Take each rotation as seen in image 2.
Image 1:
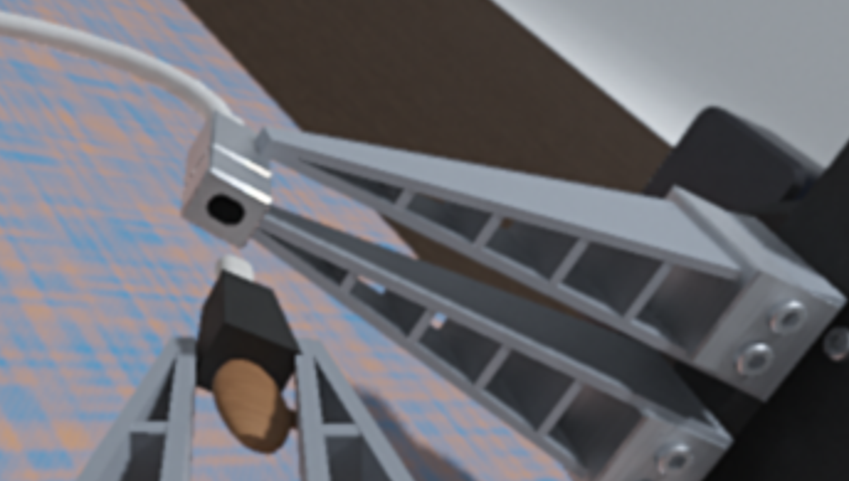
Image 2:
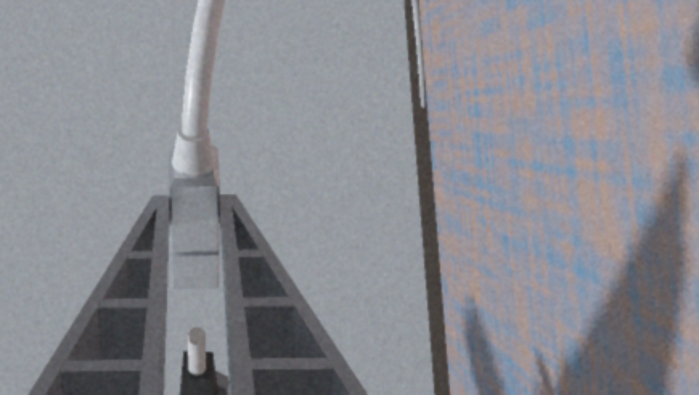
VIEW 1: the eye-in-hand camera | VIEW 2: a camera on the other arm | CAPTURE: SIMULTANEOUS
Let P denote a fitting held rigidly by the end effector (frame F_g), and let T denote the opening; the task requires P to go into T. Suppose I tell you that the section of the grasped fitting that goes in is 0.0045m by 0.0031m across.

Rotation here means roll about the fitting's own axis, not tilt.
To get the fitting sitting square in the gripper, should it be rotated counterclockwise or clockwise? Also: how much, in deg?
Clockwise, 26.2 degrees

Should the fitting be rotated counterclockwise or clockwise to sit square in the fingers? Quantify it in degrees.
Clockwise, 26.2 degrees
